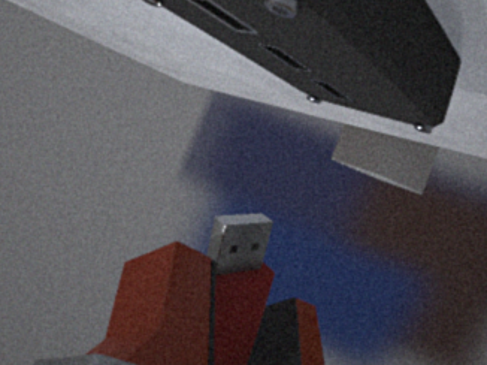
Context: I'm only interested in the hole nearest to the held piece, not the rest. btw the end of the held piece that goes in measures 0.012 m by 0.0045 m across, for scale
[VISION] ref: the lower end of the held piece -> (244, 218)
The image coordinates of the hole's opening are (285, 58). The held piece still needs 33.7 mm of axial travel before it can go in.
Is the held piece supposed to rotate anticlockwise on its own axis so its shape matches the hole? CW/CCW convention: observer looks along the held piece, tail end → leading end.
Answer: no
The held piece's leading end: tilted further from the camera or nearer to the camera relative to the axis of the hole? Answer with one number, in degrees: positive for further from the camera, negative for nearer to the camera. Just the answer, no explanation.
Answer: -13
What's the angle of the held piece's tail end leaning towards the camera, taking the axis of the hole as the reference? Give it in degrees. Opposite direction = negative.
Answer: -13
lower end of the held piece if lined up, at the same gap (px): (223, 211)
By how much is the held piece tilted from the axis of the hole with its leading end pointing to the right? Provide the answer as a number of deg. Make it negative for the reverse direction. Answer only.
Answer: -9
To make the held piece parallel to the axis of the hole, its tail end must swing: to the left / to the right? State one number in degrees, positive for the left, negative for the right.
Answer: 9
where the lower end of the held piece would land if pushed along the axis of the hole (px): (306, 67)
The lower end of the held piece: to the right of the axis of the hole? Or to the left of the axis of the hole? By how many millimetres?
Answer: 4.6 mm right
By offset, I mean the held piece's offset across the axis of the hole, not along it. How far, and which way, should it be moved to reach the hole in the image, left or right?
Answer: 4.6 mm left
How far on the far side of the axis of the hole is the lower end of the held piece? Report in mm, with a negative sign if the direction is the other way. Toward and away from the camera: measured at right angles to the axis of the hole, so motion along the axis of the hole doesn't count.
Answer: 1.5
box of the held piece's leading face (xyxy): [214, 212, 274, 225]
